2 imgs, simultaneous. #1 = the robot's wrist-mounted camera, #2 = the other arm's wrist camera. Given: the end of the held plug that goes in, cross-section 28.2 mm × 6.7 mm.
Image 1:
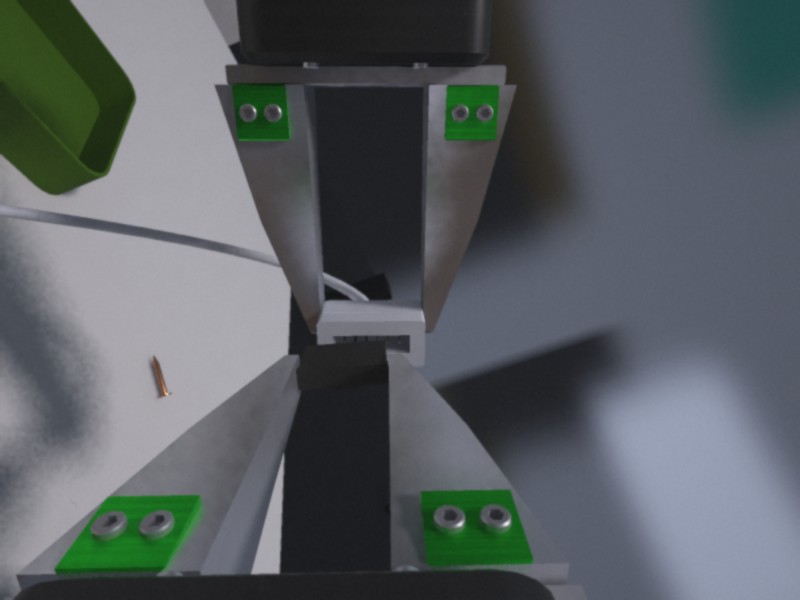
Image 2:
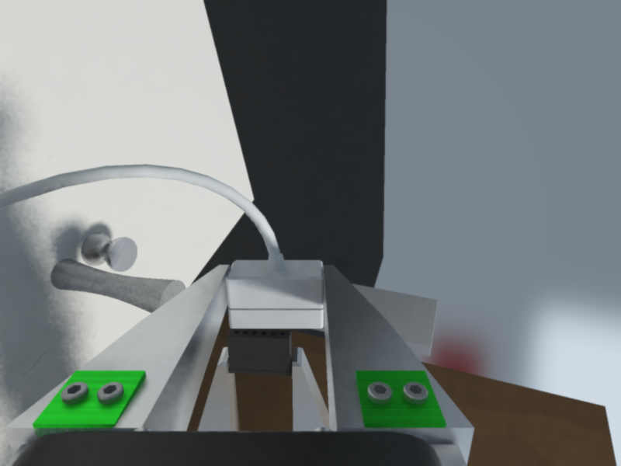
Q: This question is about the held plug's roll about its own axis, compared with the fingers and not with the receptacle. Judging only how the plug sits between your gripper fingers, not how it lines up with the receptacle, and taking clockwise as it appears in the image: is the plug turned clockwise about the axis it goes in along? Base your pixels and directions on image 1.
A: No

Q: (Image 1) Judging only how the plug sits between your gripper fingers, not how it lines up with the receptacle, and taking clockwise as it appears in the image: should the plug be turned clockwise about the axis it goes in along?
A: Yes

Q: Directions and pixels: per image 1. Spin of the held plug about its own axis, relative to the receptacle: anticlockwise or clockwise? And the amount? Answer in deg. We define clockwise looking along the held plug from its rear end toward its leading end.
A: 4 deg anticlockwise

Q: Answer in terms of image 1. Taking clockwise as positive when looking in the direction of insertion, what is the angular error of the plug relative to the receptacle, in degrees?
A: -4°

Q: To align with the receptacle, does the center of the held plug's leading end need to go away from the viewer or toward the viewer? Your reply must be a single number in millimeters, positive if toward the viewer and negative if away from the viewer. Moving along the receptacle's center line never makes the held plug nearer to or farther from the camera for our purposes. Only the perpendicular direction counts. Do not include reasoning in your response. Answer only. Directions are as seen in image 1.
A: 0.0
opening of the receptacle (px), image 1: (371, 344)
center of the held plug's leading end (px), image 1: (347, 350)
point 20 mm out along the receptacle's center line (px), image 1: (370, 369)
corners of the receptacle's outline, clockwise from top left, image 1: (332, 335), (409, 335), (409, 352), (333, 353)
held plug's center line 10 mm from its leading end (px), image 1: (345, 363)
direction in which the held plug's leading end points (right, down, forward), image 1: [-0.03, -0.33, 0.94]
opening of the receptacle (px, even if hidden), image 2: (277, 316)
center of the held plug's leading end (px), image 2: (259, 333)
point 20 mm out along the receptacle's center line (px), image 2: (279, 354)
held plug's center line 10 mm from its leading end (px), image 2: (260, 351)
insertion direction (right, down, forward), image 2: [0.00, -0.94, -0.33]
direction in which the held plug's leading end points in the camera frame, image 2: [0.00, -0.95, -0.33]
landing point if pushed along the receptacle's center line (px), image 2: (258, 318)
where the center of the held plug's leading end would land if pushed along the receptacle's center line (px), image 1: (348, 342)

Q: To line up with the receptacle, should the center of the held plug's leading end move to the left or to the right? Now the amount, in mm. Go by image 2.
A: 8.6 mm right
